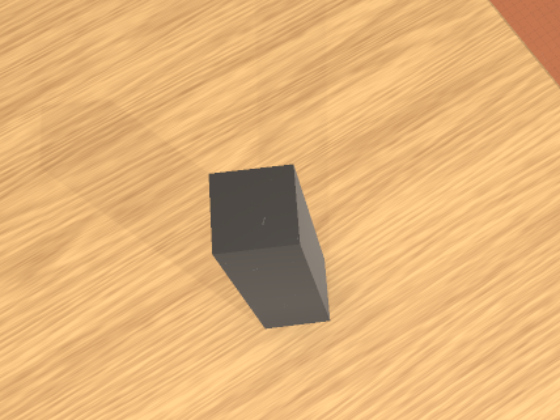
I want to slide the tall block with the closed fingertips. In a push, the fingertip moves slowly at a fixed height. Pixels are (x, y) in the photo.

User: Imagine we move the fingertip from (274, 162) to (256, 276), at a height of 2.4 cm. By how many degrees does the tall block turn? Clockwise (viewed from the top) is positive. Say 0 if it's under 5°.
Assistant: -35
